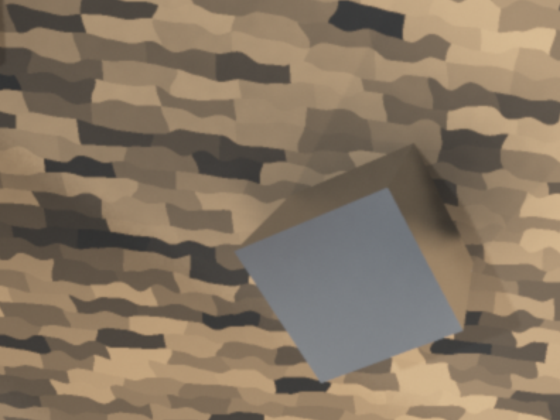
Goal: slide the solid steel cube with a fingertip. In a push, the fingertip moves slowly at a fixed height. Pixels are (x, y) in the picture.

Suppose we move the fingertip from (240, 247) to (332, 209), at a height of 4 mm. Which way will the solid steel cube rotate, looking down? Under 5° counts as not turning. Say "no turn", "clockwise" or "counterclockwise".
clockwise
